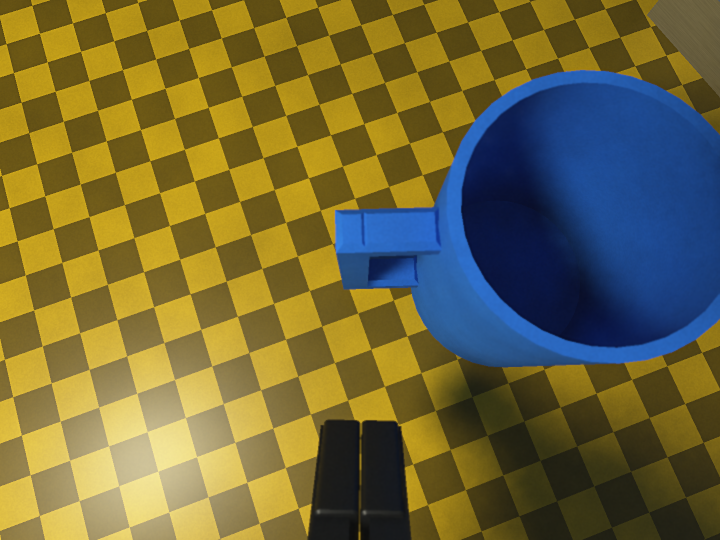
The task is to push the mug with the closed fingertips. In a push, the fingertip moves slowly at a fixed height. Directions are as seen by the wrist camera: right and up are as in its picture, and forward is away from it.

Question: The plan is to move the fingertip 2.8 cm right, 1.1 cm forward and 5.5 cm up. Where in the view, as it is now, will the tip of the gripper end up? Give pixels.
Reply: (455, 250)

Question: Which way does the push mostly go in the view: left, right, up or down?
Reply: up

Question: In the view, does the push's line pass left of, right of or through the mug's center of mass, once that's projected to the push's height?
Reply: Left of it

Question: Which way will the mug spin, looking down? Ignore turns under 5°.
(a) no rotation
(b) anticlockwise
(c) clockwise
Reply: c

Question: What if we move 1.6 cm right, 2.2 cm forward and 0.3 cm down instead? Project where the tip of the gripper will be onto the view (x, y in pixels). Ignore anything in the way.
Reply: (409, 434)

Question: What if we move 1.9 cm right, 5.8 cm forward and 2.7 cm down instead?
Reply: (409, 467)

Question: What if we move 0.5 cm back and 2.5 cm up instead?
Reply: (360, 359)

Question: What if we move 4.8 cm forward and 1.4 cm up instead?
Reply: (360, 364)
